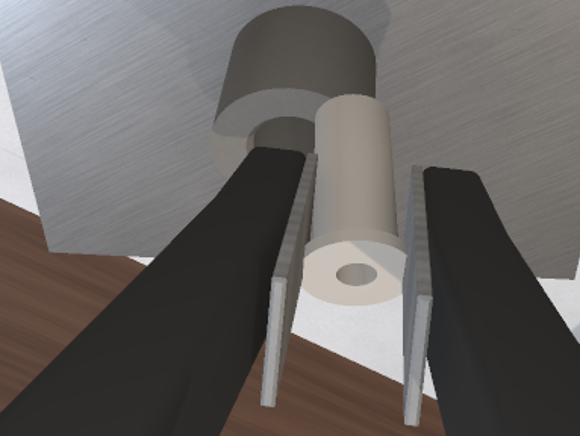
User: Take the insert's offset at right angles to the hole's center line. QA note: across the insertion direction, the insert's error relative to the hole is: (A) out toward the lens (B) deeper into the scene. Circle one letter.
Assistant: A

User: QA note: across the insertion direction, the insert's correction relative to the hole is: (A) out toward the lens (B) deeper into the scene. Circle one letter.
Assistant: B

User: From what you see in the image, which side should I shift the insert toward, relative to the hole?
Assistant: The left

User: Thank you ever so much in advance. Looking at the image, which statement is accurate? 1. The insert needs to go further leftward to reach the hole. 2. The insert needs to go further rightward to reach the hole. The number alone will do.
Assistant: 1

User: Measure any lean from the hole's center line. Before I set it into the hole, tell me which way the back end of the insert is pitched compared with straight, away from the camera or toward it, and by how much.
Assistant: Away from the camera by 5°

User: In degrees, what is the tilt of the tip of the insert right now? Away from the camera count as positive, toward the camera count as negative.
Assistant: -5°

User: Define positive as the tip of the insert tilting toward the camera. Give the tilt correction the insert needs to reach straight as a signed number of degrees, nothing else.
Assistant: -5

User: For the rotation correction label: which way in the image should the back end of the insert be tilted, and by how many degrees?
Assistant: Left, 4°

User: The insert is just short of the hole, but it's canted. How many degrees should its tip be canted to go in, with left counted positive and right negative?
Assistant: -4°
